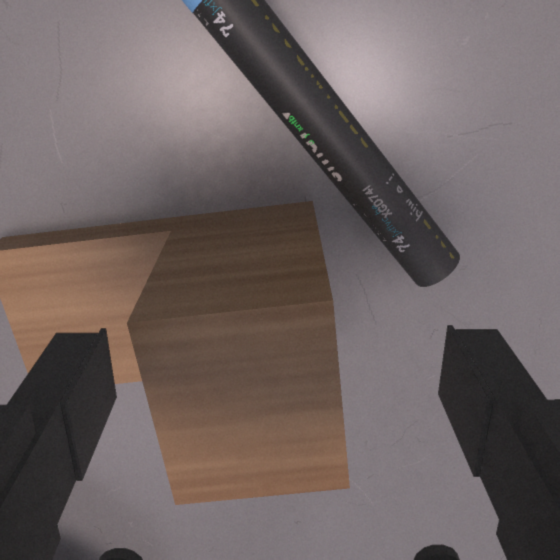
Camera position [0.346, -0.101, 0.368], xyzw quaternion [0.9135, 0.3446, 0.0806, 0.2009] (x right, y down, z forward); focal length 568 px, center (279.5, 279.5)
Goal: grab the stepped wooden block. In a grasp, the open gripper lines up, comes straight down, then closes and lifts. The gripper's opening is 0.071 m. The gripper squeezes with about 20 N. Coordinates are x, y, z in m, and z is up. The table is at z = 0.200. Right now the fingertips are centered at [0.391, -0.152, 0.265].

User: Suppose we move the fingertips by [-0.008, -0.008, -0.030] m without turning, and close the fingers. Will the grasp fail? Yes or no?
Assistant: No

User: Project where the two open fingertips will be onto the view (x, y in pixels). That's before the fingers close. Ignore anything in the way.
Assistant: [100, 302] and [370, 299]

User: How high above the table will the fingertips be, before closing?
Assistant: 0.035 m
